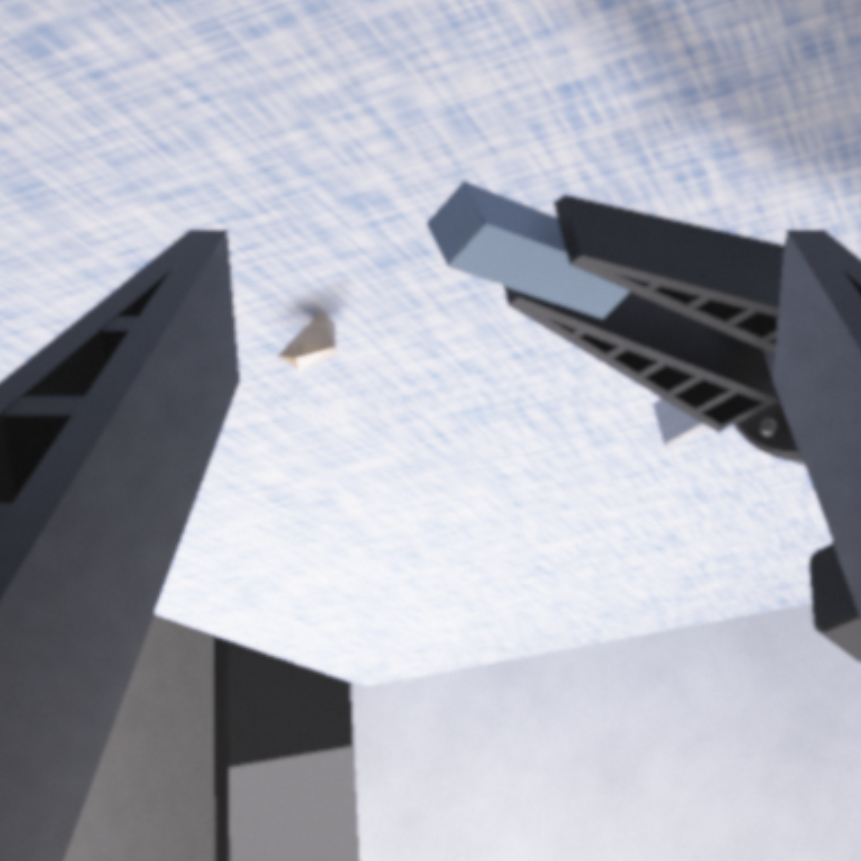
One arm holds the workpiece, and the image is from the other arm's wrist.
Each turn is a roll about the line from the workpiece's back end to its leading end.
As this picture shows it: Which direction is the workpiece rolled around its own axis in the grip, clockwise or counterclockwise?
counterclockwise
